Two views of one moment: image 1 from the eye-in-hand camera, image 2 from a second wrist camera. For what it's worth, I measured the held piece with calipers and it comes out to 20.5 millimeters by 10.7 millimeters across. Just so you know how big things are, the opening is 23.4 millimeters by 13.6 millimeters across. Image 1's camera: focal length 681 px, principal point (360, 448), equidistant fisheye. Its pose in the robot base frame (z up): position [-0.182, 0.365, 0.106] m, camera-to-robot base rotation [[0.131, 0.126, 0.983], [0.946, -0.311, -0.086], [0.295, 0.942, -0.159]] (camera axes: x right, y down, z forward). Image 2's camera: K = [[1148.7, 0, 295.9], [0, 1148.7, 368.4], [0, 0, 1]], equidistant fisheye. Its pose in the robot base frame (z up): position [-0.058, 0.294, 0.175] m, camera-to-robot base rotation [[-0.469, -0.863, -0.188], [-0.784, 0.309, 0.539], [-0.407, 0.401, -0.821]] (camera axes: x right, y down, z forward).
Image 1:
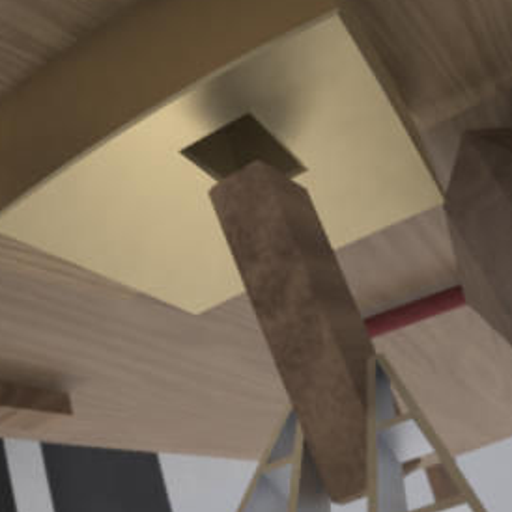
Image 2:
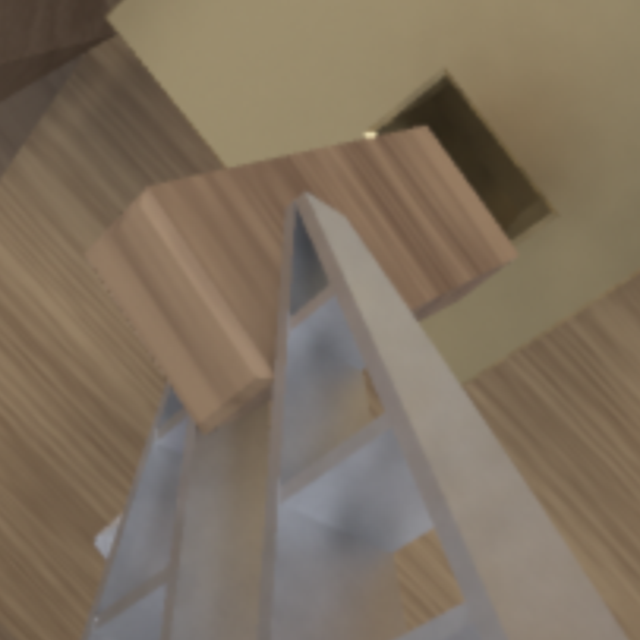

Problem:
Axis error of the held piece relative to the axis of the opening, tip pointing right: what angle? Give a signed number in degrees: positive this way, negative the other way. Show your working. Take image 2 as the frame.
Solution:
Tip at (447, 212)
50 mm back along its center line: (221, 295)
If it were straight, that would be at (288, 364)
The difference has a component of 71.5 px left
At about 9.78 px/mm, that's 71.5 / 9.78 = 7.3 mm
Its tail end leans asin(7.3 / 50) = 8° that way, so its tip points right
=> 8
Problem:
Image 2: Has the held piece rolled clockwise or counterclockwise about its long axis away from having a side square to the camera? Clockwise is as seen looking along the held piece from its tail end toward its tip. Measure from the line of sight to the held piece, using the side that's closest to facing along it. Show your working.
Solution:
Across its tip, its midline runs from (406, 155) to (487, 269)
Square to the camera, that would run from (422, 146) to (471, 278)
So it's rolled about 17° counterclockwise
=> counterclockwise
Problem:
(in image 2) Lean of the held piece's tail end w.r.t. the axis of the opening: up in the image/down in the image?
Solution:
up
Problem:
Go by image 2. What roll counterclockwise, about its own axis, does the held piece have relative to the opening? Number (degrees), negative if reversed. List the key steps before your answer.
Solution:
Across its tip, its midline runs from (406, 155) to (487, 269)
Matched to the opening, that would run from (408, 154) to (485, 271)
So it's rolled about 2° counterclockwise
=> 2
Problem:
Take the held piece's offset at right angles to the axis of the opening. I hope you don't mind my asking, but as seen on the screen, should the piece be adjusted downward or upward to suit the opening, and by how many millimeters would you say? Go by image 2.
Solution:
Upward, 3.1 mm
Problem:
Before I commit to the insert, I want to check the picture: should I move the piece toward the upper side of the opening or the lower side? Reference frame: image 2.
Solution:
Move it toward the upper side in the picture.
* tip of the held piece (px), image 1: (258, 185)
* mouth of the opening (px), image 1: (247, 160)
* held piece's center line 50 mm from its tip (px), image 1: (363, 442)
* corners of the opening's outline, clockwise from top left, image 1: (184, 151), (250, 115), (303, 170), (245, 198)
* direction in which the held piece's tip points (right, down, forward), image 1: [-0.38, -0.93, 0.00]
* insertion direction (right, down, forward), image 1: [-0.30, -0.94, 0.16]
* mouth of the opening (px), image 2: (460, 173)
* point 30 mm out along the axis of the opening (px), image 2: (385, 239)
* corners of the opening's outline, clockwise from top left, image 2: (372, 134), (443, 76), (550, 214), (475, 266)
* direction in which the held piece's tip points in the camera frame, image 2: [0.53, -0.27, 0.80]
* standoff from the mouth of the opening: 8.3 mm
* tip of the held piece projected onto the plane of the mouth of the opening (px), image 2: (464, 195)
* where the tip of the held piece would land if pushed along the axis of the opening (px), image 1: (247, 150)
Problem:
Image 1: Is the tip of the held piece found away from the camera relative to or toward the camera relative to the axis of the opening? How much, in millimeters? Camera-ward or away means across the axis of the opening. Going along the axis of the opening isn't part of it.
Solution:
toward, 3.1 mm
